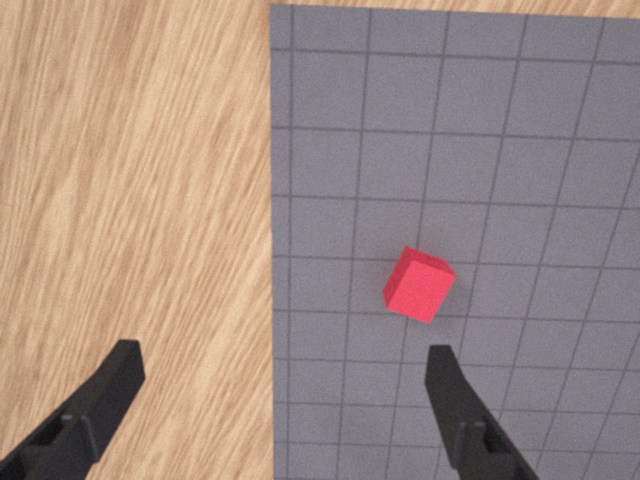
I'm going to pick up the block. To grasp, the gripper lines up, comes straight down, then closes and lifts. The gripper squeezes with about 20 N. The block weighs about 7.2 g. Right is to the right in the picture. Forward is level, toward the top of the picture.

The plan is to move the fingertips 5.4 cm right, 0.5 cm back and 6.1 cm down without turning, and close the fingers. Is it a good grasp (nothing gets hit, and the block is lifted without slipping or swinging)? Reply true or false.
true

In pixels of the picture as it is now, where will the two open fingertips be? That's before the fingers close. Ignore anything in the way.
(318, 281) and (514, 284)

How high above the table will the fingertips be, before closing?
0.7 cm

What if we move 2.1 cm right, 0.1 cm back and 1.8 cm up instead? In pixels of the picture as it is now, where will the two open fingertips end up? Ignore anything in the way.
(194, 405) and (515, 410)

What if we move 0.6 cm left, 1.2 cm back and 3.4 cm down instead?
(166, 327) and (388, 331)

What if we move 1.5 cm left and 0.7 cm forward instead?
(91, 342) and (379, 346)

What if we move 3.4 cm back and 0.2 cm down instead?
(161, 435) and (415, 439)
